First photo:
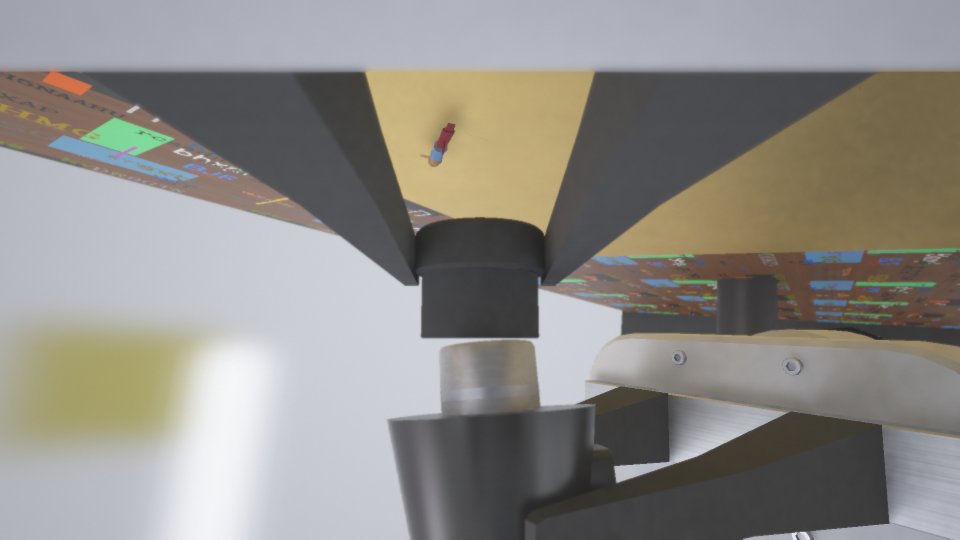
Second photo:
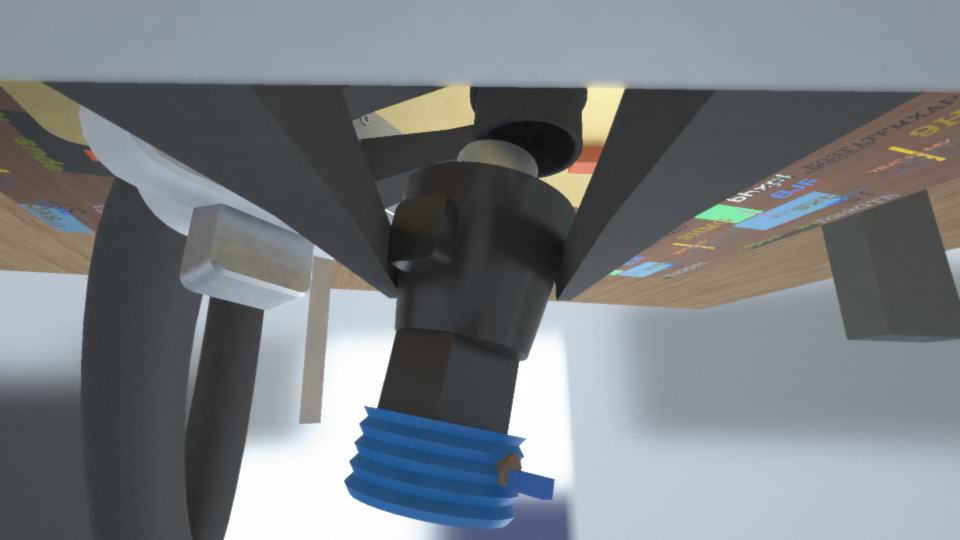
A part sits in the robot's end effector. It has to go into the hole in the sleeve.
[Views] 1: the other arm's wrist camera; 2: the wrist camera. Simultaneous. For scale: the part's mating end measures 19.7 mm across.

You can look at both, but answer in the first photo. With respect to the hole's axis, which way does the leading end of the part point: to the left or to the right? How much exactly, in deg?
Left, 4 degrees
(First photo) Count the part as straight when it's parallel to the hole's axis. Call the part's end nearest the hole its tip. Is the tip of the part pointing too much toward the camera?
No
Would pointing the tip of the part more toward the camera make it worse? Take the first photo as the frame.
No
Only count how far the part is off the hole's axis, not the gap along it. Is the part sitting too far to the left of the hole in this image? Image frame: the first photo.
No
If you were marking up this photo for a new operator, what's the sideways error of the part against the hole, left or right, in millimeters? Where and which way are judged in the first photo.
Right, 1.4 mm
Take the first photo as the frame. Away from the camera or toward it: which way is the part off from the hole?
toward
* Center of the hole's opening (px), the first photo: (479, 338)
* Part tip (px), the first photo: (486, 345)
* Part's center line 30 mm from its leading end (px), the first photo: (497, 506)
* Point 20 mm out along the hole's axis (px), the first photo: (479, 432)
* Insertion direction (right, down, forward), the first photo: [0.00, -0.99, 0.15]
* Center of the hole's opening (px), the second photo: (526, 151)
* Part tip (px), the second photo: (498, 162)
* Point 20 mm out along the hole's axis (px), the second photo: (525, 228)
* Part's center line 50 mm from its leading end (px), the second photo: (456, 367)
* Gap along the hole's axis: 1.5 mm
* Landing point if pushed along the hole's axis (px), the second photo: (498, 157)
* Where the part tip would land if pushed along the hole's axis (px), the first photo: (486, 338)
